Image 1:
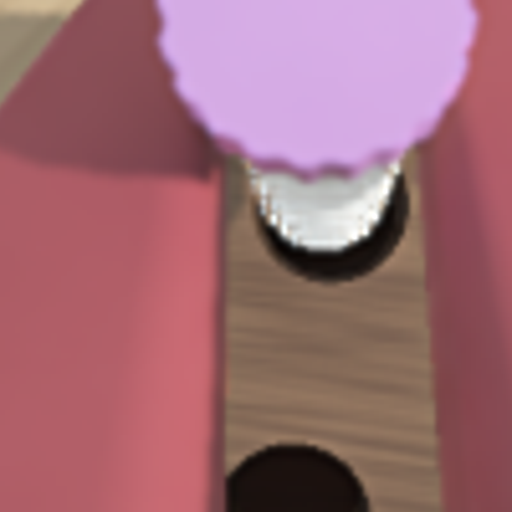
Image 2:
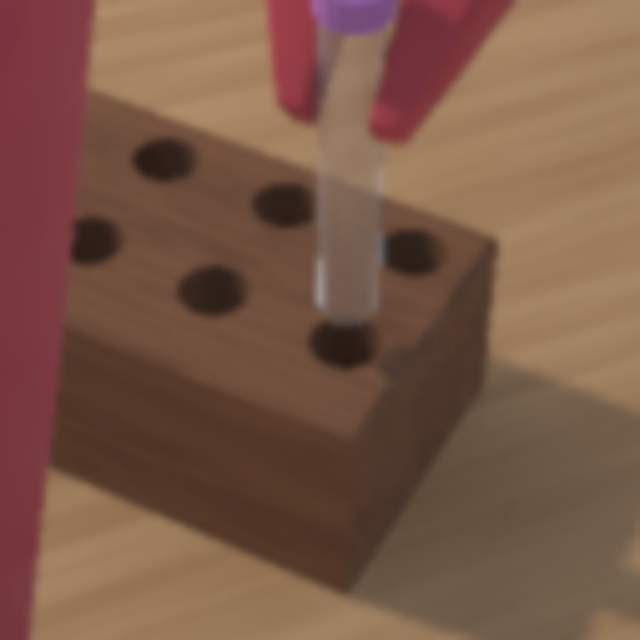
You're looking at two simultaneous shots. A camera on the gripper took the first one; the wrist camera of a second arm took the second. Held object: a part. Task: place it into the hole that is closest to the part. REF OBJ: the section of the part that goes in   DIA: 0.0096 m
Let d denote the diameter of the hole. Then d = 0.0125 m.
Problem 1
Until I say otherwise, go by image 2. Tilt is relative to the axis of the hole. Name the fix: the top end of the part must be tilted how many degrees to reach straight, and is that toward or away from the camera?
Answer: 4 degrees away from the camera
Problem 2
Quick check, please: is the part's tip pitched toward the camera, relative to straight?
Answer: No
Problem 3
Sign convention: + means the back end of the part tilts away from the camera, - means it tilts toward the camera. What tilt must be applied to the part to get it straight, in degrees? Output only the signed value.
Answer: +4
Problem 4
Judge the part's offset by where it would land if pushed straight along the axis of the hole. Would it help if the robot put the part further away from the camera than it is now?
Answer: Yes
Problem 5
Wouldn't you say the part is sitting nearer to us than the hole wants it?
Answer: Yes
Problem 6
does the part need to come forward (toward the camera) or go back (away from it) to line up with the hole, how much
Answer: back, 1.3 mm
